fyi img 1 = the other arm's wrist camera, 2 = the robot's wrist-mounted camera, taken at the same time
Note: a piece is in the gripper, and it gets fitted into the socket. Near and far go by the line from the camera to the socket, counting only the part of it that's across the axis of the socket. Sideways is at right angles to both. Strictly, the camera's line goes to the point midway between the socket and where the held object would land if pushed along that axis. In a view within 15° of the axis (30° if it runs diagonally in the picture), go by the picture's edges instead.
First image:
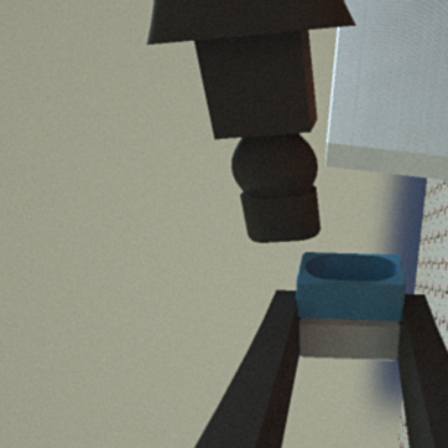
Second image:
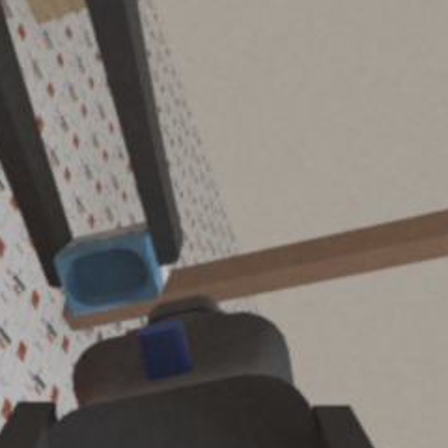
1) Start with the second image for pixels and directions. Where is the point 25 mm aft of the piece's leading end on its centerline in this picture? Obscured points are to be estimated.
[183, 349]
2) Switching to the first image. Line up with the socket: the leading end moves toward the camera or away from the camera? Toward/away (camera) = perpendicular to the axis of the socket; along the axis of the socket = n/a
toward
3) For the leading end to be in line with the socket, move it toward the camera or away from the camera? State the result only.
toward
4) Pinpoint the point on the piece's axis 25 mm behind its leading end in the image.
[270, 142]
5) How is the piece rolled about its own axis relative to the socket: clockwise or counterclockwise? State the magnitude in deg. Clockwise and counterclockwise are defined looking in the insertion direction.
clockwise, 1°
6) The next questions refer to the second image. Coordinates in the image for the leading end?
[184, 317]
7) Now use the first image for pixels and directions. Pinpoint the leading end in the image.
[284, 234]
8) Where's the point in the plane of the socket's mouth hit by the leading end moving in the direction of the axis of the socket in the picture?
[285, 241]
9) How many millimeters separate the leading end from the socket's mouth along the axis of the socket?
2.3 mm
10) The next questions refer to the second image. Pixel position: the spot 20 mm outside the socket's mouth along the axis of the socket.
[90, 299]
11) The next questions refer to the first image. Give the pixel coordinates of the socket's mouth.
[351, 267]
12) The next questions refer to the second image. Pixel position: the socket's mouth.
[106, 277]
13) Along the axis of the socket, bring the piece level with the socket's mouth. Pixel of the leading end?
[185, 315]
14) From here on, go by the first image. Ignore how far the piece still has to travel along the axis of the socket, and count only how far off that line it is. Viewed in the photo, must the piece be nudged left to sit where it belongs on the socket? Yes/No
No
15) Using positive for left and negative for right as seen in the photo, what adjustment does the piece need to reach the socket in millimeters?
-17.6 mm
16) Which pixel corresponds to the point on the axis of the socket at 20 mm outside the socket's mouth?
[353, 189]
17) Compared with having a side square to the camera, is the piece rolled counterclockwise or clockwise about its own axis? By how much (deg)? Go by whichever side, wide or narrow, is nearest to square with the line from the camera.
clockwise, 12°
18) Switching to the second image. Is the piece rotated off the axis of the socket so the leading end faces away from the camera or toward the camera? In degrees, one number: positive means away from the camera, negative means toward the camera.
3
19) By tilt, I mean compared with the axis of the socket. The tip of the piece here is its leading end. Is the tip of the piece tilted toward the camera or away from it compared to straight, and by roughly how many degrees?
Away from the camera, 3°
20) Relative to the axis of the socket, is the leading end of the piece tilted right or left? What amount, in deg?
left, 4°
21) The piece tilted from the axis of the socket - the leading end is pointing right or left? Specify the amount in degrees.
left, 4°
